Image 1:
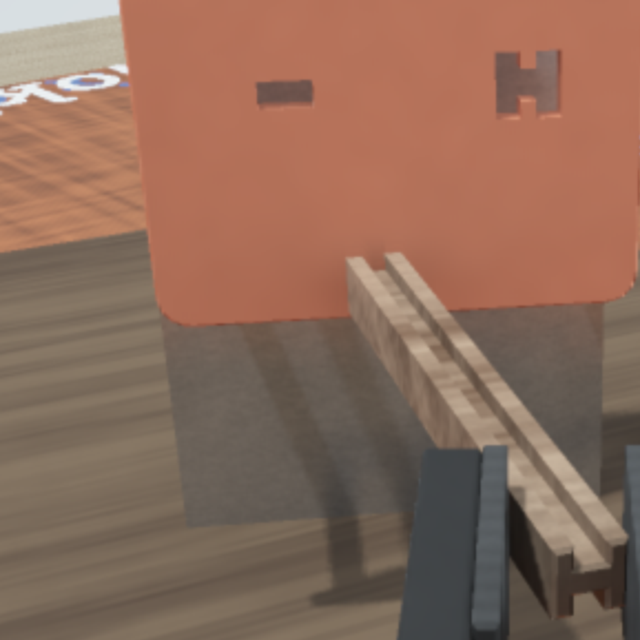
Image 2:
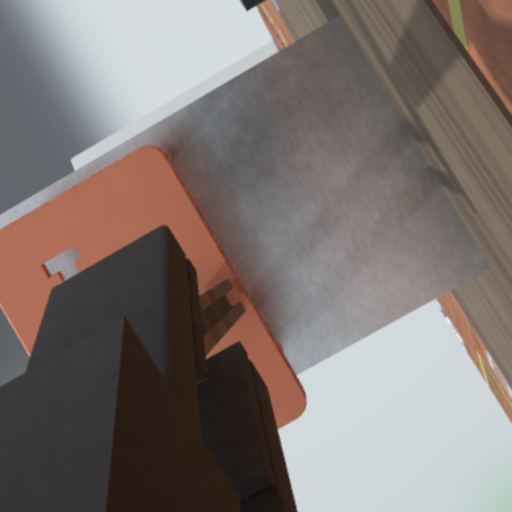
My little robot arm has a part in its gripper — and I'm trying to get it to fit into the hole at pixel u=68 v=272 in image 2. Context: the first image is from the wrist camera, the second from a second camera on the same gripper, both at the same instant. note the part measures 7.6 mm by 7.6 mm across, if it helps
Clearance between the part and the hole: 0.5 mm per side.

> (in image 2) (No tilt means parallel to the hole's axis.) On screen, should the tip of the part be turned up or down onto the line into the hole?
up

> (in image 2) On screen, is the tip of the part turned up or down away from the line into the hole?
down

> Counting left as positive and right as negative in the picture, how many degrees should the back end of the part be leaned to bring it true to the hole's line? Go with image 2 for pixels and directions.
-5°

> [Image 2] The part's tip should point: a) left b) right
a

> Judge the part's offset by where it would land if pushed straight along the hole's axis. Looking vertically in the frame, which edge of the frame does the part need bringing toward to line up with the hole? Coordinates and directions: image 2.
The top edge

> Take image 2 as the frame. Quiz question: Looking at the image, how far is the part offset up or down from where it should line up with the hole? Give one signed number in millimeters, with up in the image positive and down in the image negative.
-6 mm

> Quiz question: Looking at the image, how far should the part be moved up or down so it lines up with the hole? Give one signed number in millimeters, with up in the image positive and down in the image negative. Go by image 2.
+6 mm

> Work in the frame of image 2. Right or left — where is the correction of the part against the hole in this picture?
Left

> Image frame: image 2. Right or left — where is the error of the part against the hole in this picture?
Right

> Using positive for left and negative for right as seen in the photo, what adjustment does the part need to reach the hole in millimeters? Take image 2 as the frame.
+33 mm
